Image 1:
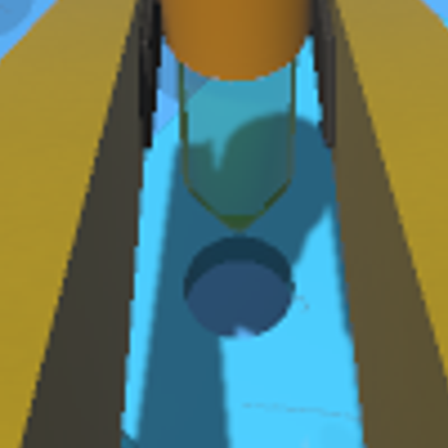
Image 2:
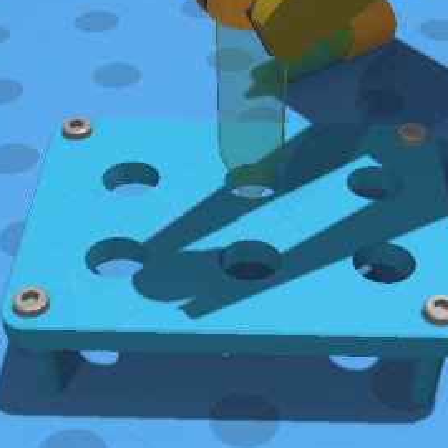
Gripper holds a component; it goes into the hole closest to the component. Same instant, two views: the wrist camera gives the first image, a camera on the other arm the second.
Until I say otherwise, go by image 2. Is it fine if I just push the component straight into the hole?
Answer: Yes. It's lined up and straight, so slide it straight in.
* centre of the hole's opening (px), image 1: (239, 286)
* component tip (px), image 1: (238, 219)
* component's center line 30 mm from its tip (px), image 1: (236, 29)
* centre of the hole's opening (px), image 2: (250, 259)
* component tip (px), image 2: (250, 198)
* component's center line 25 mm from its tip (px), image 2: (251, 53)
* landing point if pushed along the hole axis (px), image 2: (250, 259)
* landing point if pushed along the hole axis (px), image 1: (239, 286)
